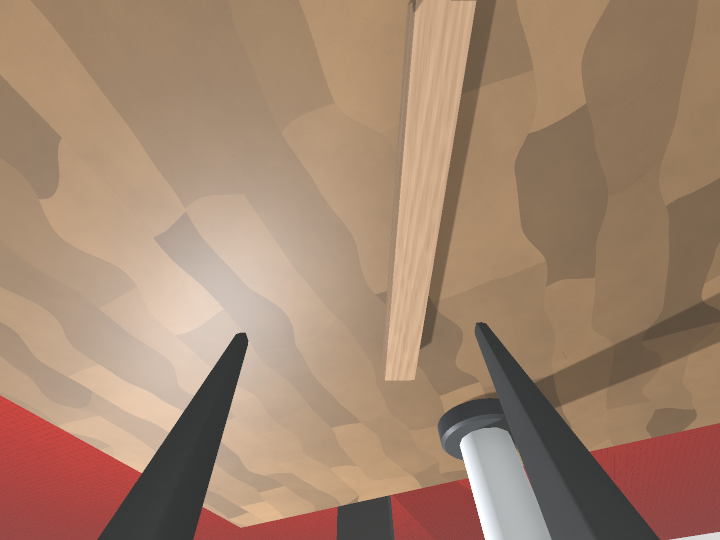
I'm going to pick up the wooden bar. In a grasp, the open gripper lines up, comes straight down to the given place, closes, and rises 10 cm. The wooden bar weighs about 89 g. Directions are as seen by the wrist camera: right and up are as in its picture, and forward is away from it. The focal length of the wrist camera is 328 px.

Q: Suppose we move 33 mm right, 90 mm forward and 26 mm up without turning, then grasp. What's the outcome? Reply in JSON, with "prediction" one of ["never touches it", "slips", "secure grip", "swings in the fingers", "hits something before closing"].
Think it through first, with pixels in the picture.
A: Open fingertips: [351, 265] and [477, 260]
Their height above the table: 27 mm
Way in: clear.
Between the pads: nothing. They close 2 mm short of it.
Answer: {"prediction": "never touches it"}
